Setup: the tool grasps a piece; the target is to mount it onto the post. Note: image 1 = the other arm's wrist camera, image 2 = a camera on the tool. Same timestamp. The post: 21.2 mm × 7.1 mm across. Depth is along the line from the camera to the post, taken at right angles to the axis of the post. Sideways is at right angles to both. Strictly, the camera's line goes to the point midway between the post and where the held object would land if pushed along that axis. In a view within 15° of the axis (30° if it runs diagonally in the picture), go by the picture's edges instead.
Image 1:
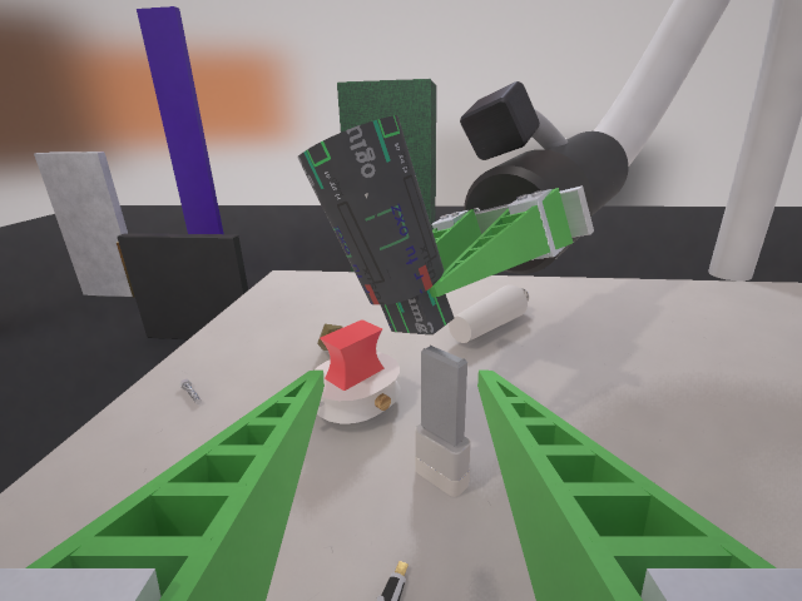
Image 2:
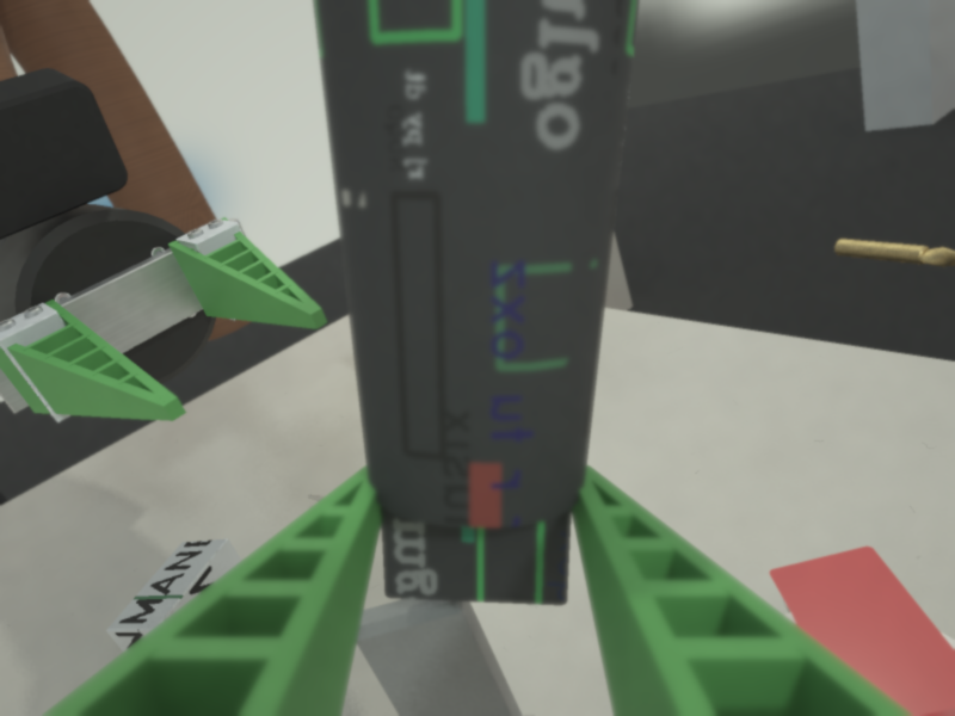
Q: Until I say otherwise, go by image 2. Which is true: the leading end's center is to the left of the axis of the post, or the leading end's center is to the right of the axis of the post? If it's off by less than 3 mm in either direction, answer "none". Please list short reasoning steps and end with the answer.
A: Leading end at [478, 573], post at [405, 605]
Gap along the axis ≈ 6.8 mm
Pushed straight on, it lands at [490, 601]
Its miss has a component of 78.0 px to the right
Scale that way ≈ 5.61 px/mm
Offset = 78.0 / 5.61 = 13.9 mm
Final answer: right
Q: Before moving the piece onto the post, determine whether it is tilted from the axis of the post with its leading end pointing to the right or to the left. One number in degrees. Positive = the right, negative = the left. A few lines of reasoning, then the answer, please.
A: Leading end at [478, 573]
50 mm back along its center line: [478, 289]
If it were straight, that would be at [366, 321]
The difference has a component of 118.2 px to the right
At about 6.72 px/mm, that's 118.2 / 6.72 = 17.6 mm
Its upper end leans asin(17.6 / 50) = 21° that way, so its leading end points to the left
Final answer: -21
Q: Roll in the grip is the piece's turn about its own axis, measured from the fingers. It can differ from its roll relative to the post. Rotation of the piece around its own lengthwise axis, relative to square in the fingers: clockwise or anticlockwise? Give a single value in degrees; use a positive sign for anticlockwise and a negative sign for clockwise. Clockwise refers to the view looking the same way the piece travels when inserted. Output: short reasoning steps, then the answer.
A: Across its leading end, its midline runs from [392, 570] to [564, 577]
Square in the fingers, that would run from [391, 573] to [564, 573]
So it's rolled about 4° clockwise
Final answer: -4
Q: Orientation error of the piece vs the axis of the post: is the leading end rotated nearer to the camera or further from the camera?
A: nearer
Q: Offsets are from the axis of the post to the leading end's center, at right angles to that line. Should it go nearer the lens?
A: No
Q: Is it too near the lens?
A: Yes
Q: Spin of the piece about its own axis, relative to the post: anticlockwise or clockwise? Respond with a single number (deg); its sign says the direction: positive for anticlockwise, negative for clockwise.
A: -4
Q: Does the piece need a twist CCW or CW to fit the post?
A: It needs a 4° twist CCW.
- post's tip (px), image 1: [443, 353]
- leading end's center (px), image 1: [422, 325]
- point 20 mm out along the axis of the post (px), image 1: [444, 312]
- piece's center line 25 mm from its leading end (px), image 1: [402, 276]
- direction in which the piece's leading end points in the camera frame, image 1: [0.36, 0.89, 0.27]
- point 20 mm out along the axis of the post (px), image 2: [364, 525]
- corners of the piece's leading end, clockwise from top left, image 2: [400, 545], [562, 551], [567, 607], [383, 599]
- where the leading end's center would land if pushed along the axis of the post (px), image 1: [422, 338]
